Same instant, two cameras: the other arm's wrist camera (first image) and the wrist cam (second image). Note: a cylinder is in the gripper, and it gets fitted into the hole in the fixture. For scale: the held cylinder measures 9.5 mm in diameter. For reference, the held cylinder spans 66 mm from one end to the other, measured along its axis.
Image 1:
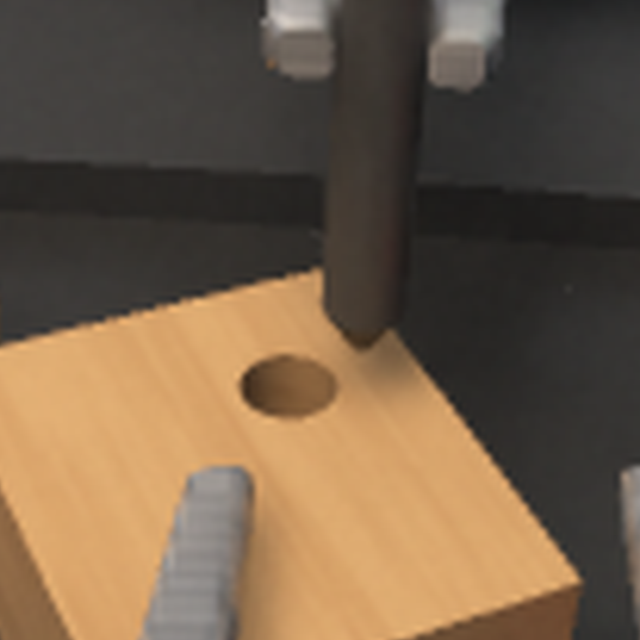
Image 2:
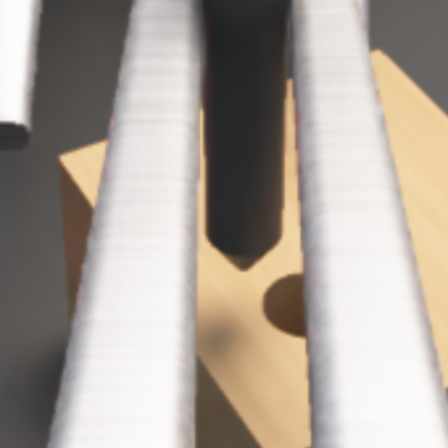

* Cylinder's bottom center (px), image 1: (360, 345)
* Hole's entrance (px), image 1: (288, 386)
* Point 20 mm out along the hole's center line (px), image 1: (294, 245)
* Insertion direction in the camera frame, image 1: [-0.07, 0.75, 0.66]
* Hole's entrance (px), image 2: (307, 304)
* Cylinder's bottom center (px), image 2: (243, 265)
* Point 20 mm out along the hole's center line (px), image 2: (312, 180)
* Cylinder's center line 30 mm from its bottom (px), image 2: (245, 67)
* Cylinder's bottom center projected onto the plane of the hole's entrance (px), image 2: (243, 305)
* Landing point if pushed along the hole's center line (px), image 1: (357, 390)

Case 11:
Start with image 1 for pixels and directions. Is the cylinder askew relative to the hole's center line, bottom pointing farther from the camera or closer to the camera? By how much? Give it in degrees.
0°
